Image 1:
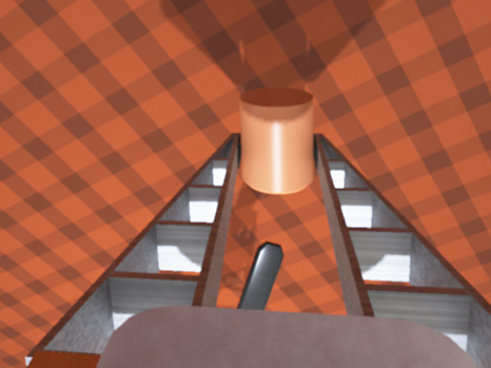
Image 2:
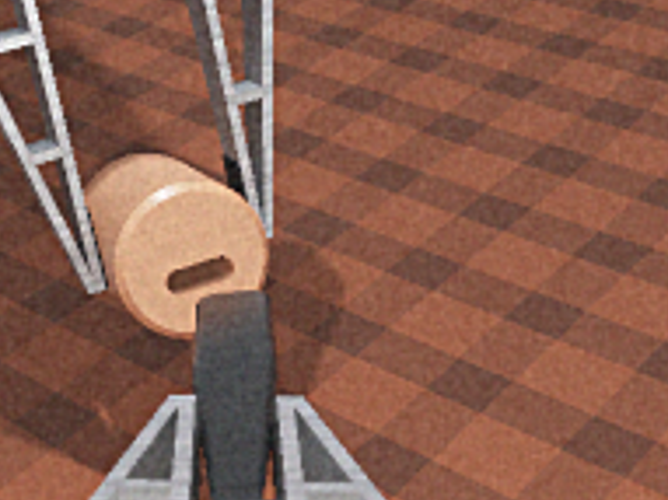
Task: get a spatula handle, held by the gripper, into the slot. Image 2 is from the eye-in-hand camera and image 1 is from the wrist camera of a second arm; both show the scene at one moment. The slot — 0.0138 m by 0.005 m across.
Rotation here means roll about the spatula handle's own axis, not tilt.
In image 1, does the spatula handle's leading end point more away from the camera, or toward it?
toward
